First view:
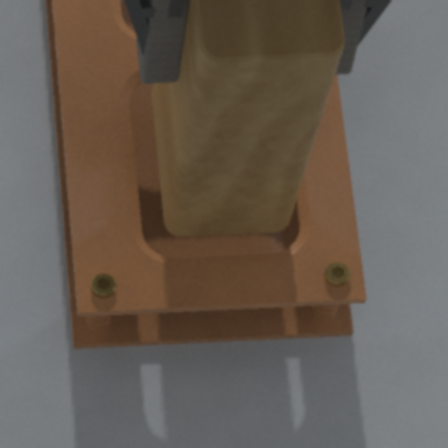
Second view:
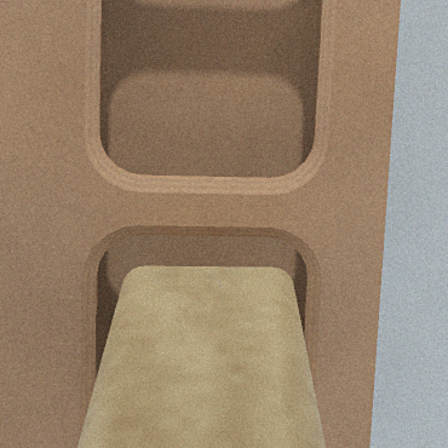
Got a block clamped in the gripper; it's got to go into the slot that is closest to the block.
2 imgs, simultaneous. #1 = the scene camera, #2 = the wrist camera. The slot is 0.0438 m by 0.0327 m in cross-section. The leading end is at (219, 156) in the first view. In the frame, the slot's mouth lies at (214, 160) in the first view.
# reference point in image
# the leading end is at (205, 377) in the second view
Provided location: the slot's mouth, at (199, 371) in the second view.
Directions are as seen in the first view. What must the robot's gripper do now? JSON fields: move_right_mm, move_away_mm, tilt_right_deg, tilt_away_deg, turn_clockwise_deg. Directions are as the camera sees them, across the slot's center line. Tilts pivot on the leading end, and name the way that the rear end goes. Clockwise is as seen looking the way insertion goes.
{"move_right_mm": -0.9, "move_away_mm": -0.3, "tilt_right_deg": 0, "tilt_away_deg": 0, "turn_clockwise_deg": 0}
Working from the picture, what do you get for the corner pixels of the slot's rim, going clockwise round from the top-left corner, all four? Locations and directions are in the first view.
(127, 73), (281, 66), (304, 250), (145, 257)
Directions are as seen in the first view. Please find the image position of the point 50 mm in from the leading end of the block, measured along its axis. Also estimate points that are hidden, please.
(251, 23)
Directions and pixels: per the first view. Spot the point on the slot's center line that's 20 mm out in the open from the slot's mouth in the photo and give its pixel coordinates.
(225, 110)
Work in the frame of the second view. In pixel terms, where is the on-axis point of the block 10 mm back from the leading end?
(203, 423)
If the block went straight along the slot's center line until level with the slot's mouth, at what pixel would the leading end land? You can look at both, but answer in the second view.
(205, 371)
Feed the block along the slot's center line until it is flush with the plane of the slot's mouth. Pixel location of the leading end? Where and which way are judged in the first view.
(218, 160)
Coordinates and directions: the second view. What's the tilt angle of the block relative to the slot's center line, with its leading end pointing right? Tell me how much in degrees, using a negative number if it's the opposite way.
0
